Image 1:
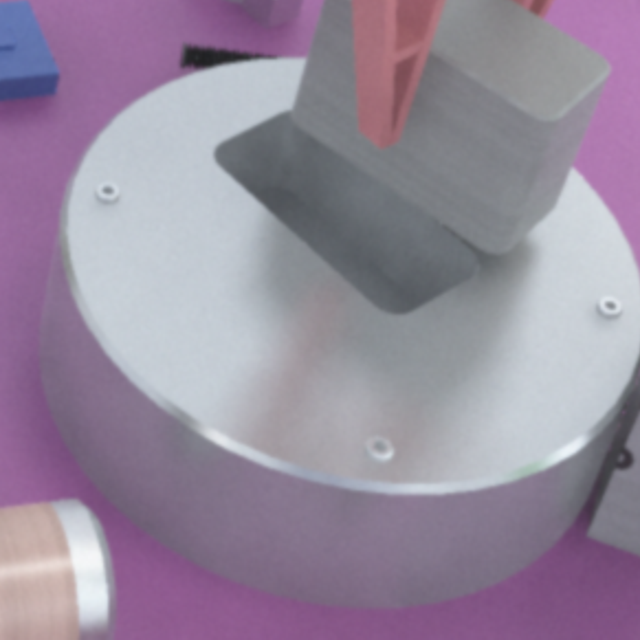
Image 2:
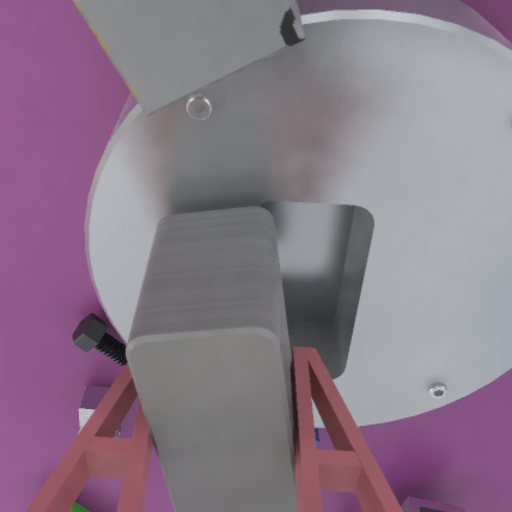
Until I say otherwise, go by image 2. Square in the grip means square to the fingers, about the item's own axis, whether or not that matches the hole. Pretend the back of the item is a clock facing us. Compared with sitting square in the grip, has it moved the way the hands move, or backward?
It has moved backward, 10°.

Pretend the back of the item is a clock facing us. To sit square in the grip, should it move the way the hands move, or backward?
It should move the way the hands move, 10°.

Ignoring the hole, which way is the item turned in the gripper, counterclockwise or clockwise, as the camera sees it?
It's turned counterclockwise in the gripper.

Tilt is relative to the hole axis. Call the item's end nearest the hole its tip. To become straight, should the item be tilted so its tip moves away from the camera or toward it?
It should be tilted so its tip moves toward the camera.

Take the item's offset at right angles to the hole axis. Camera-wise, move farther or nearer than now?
Farther

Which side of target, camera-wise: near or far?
Near.

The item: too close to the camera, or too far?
Too close

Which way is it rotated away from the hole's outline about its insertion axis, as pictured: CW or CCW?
CCW

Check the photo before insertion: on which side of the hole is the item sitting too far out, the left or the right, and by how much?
The left, 15.5 mm

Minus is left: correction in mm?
15.5 mm

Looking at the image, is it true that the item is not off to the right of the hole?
Yes
